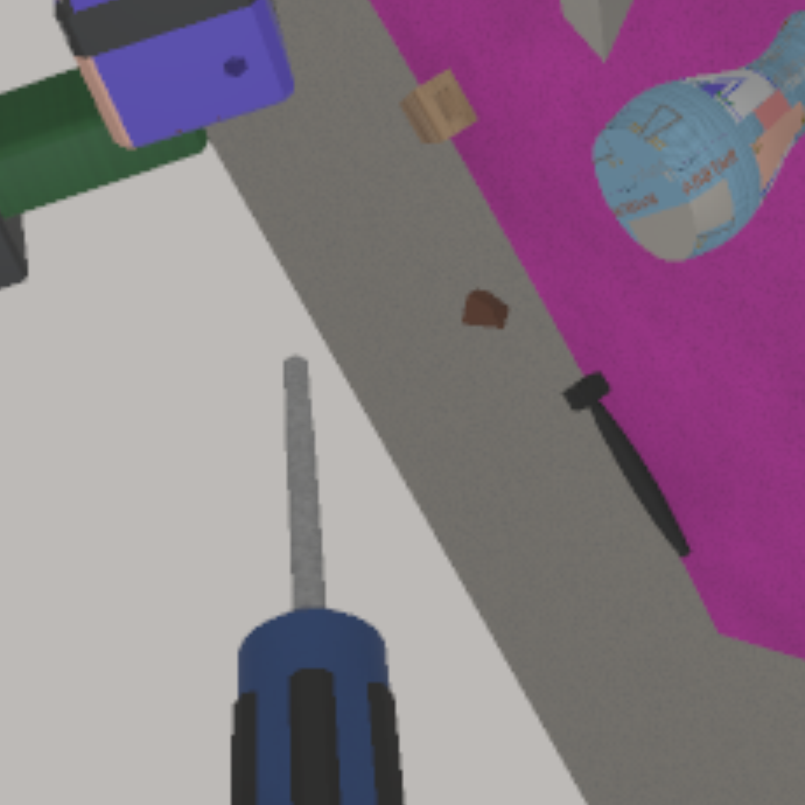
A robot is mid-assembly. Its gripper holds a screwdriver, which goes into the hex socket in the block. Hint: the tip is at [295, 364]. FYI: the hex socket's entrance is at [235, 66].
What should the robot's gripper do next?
Swing the screwdriver's tail end 4 degrees to the right and 11 degrees further from the camera, pivoting on its tip. Roll it 19 degrees anticlockwise, as seen from its tail end. Move the screwdriver 0.0006 m to the left and 0.0071 m nearer to the camera. Then slide it straight in.
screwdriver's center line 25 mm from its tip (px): [304, 521]
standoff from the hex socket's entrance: 0.0483 m
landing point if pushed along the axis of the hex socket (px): [247, 106]
